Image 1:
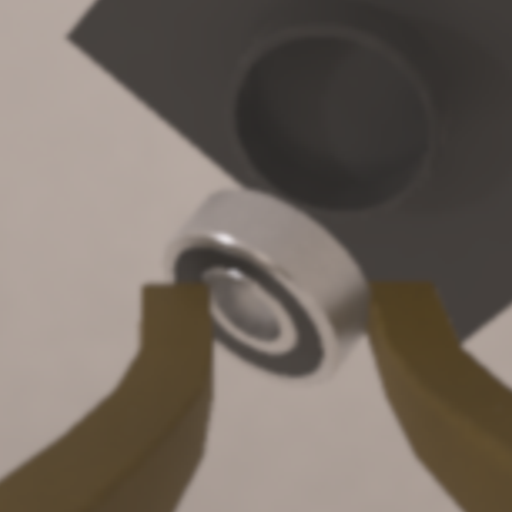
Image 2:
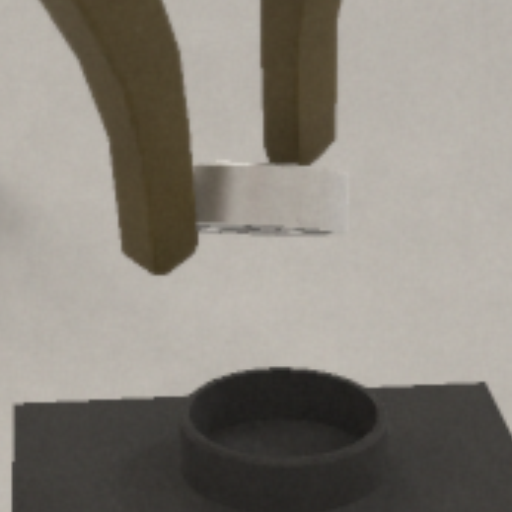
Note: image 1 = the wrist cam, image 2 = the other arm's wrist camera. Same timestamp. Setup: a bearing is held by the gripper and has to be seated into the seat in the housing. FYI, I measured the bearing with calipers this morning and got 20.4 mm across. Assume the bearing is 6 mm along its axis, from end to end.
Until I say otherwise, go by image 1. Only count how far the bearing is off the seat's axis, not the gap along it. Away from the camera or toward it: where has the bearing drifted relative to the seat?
Away from it
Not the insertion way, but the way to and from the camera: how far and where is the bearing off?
4 mm too far from the camera
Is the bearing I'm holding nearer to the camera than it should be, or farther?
It's farther than it should be.
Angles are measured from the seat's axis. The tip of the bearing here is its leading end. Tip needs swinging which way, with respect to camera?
Away from the camera.
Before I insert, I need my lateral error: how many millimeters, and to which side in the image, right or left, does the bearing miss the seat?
2 mm, right
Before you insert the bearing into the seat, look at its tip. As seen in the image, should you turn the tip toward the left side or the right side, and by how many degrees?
The left side, 11.6 degrees
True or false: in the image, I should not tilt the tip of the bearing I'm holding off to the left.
False
